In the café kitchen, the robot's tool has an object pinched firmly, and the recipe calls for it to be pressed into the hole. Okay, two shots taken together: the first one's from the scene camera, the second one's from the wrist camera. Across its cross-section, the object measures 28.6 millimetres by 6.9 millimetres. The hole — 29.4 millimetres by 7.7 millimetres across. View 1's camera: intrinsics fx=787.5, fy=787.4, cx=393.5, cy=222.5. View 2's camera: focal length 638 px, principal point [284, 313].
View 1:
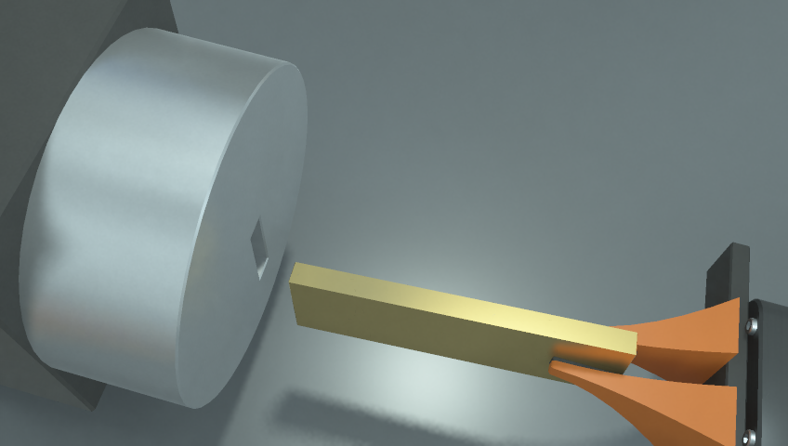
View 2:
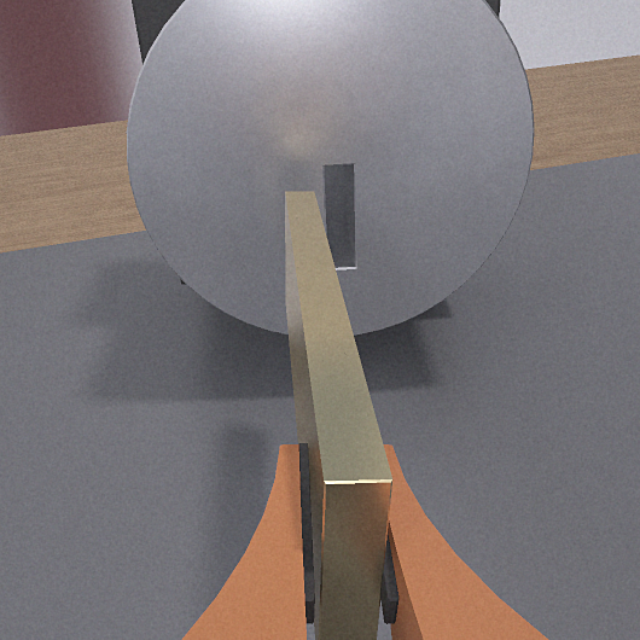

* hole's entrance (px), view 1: [260, 249]
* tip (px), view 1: [296, 294]
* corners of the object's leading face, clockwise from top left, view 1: [295, 261], [303, 306], [296, 325], [288, 282]
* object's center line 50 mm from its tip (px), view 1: [457, 328]
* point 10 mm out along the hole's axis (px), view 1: [290, 257]
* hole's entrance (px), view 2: [340, 219]
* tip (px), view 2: [299, 247]
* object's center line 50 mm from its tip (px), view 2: [315, 350]
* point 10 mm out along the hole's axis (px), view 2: [343, 234]
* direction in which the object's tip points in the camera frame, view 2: [-0.04, -0.46, 0.89]
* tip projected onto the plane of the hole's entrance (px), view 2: [298, 222]
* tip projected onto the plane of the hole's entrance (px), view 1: [247, 281]
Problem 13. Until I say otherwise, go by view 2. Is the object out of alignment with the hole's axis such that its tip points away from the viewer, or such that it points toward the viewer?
away
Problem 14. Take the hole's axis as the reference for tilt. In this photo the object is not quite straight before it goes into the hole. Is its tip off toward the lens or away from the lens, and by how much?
Away from the lens, 3°
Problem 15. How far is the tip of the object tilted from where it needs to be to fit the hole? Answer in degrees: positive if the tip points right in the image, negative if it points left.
-3°
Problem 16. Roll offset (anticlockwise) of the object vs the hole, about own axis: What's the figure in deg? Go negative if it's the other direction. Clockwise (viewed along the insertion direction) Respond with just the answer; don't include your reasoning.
-4
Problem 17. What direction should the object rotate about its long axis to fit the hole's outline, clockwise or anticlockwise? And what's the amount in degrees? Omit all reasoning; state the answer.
anticlockwise, 4 degrees
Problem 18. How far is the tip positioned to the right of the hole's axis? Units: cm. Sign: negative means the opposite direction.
-1.1
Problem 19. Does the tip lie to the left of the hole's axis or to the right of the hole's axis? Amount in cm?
left, 1.1 cm
